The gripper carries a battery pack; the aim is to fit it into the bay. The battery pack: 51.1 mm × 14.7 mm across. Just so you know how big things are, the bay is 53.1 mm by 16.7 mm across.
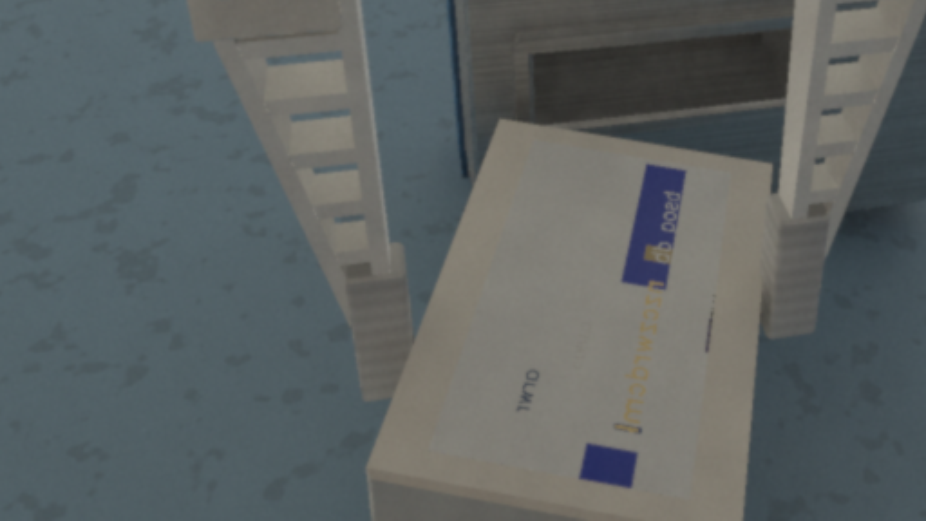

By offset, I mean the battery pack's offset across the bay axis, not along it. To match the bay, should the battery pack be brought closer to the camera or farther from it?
Closer
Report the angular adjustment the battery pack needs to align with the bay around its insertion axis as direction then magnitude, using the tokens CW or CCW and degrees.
CCW 4
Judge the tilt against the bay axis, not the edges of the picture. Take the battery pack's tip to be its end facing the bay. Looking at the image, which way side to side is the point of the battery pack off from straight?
Right
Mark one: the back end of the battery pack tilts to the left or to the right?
left
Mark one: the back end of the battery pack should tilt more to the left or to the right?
right
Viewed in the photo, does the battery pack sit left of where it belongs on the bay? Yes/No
Yes
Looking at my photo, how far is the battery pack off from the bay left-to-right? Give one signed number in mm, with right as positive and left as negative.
-12 mm
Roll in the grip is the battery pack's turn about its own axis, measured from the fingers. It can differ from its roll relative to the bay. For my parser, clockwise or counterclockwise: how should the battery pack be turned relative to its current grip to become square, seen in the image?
counterclockwise
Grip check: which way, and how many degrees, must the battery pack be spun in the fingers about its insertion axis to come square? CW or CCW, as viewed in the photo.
CCW 2°
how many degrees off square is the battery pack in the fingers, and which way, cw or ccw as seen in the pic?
2° cw
